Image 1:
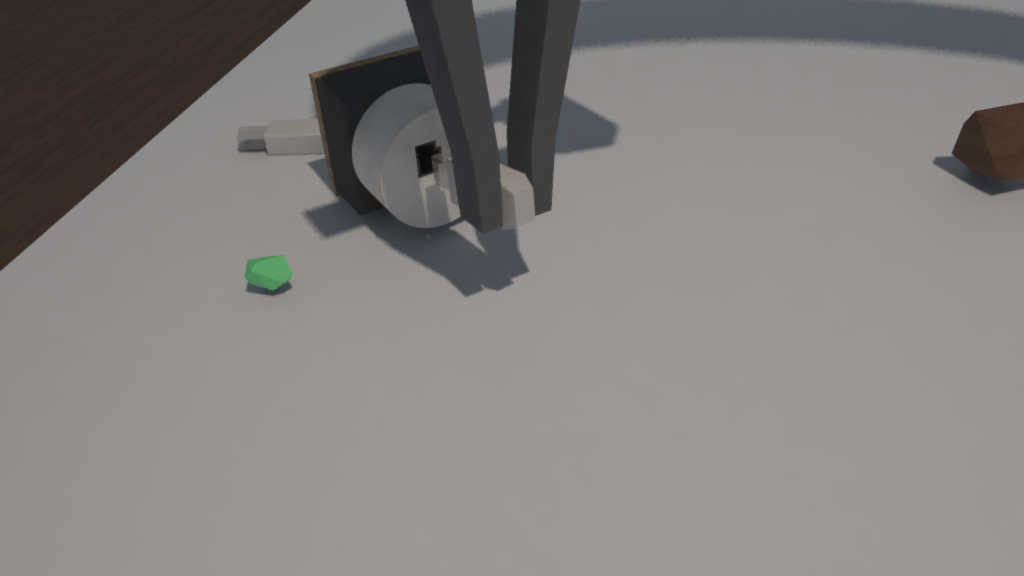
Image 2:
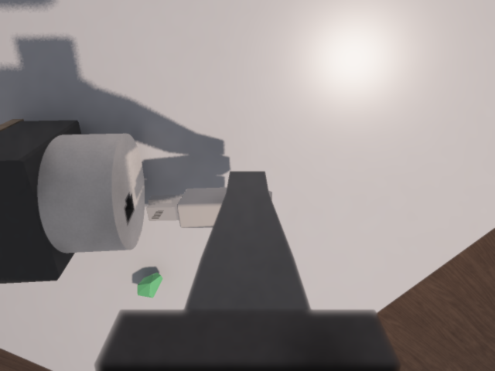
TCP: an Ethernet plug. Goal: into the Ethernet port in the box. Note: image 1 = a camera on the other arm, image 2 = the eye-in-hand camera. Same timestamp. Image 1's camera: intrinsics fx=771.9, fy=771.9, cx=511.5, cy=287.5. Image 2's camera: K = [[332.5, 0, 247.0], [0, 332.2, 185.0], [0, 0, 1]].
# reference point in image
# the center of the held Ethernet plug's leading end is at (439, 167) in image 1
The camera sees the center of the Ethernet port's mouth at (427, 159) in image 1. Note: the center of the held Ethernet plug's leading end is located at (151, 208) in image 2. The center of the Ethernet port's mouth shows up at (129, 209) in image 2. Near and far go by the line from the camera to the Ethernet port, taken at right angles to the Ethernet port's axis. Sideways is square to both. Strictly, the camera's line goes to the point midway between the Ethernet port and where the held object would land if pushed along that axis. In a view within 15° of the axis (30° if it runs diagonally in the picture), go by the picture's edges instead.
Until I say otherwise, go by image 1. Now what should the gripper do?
Tilt the Ethernet plug's tail end 9° down in the image and 5° away from the camera, pivoting on its tip. Turn it 2° counterclockwise, as seen from its tail end. Shift the Ethernet plug 0.7 mm down in the image. Then push it straight in.
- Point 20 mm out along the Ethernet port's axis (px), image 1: (451, 179)
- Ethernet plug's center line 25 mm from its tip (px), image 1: (475, 183)
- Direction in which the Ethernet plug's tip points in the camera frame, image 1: [-0.60, -0.35, 0.72]
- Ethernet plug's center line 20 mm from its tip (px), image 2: (194, 207)
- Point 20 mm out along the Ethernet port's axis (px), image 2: (173, 207)
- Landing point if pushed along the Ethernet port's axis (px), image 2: (129, 209)
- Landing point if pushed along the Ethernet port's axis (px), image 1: (427, 157)
